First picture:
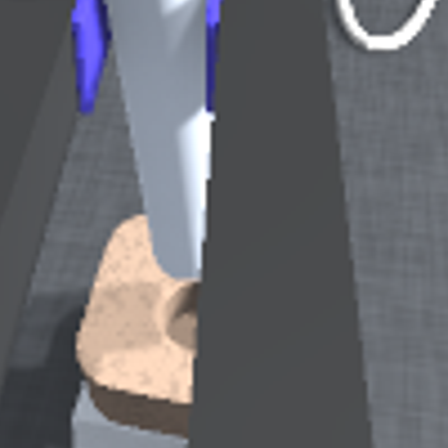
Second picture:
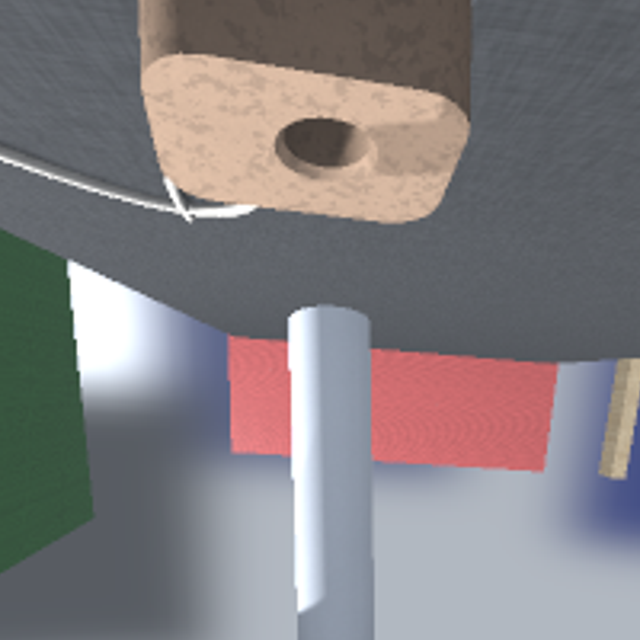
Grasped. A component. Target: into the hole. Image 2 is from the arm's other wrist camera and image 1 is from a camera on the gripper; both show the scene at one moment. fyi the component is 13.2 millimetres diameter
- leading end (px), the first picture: (190, 245)
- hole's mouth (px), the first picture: (197, 312)
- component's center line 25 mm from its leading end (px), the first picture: (180, 167)
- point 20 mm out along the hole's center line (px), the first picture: (194, 263)
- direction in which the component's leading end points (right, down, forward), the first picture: [0.00, 0.66, 0.75]
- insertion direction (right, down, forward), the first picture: [-0.02, 0.66, 0.75]
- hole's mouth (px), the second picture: (326, 151)
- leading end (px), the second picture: (329, 322)
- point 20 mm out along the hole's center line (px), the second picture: (326, 286)
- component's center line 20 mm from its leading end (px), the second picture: (332, 448)
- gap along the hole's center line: 25.3 mm
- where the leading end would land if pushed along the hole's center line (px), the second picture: (329, 154)
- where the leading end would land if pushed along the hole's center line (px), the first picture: (195, 309)
